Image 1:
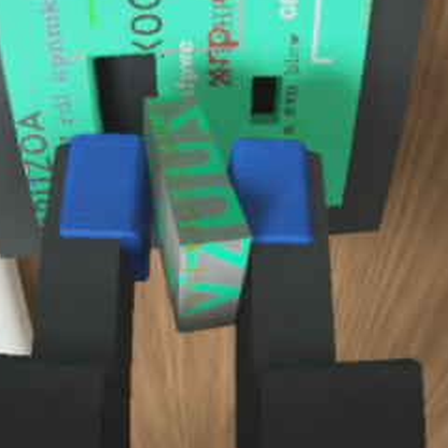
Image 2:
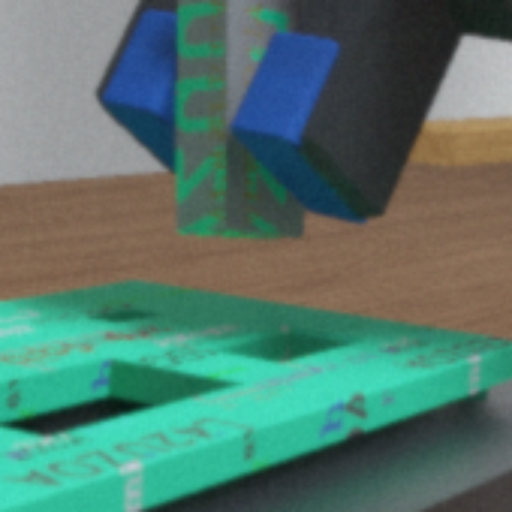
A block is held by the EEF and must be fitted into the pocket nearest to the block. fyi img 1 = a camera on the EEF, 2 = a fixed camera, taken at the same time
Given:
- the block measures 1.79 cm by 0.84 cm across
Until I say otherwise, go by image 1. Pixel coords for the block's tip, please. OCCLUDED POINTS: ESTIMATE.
(168, 139)
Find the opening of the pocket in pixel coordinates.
(127, 108)
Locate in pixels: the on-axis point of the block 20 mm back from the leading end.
(191, 221)
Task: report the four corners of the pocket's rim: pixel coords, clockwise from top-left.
(90, 58), (156, 53), (162, 153), (102, 157)
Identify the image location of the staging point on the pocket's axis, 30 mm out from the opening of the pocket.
(120, 199)
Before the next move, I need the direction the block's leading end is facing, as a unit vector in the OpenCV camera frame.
[-0.26, -0.68, 0.69]
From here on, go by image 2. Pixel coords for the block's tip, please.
(241, 236)
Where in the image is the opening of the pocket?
(283, 343)
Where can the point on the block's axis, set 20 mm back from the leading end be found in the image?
(242, 87)
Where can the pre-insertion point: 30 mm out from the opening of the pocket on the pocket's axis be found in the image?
(296, 119)
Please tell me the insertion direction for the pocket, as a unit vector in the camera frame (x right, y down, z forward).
[-0.05, 0.97, 0.24]
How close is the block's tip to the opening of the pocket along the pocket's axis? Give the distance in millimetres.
13.7 mm
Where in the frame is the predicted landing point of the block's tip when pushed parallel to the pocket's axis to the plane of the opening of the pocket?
(236, 335)
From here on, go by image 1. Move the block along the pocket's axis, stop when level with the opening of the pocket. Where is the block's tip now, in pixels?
(166, 104)
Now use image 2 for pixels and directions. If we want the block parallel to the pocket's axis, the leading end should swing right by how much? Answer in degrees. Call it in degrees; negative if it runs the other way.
-2
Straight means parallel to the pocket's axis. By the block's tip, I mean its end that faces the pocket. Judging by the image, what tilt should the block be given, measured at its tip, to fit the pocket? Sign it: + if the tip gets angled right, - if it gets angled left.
-2°
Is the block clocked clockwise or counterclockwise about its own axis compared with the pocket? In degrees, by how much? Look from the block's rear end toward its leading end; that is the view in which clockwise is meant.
4° clockwise
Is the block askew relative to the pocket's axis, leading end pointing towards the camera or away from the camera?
towards
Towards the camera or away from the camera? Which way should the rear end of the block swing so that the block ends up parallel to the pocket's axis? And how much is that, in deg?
10° towards
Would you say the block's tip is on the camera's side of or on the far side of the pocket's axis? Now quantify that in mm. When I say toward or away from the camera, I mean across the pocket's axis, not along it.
3.9 mm to the far side
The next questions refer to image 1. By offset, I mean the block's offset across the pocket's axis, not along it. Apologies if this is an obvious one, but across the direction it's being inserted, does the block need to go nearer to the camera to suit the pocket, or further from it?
further
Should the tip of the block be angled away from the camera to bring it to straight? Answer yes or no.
yes
